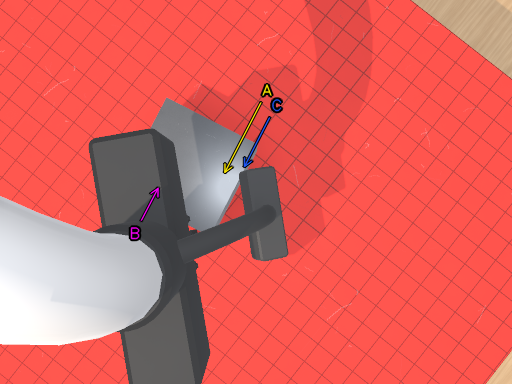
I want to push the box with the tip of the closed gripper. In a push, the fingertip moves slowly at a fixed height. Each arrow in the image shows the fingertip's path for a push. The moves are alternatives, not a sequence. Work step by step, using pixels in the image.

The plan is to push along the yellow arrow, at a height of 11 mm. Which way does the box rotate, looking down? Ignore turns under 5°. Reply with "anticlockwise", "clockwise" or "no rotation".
Center of mass: [192, 168]
Path: [261, 102] to [224, 172]
Looking along the push, its line passes 28 mm left of the center of mass.
Pushing on the left turns it clockwise.
Answer: clockwise

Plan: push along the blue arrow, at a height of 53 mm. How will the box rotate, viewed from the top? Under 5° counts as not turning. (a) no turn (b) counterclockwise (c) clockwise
Center of mass: [192, 168]
Path: [269, 117] to [244, 166]
Looking along the push, its line passes 45 mm left of the center of mass.
Pushing on the left turns it clockwise.
Answer: c
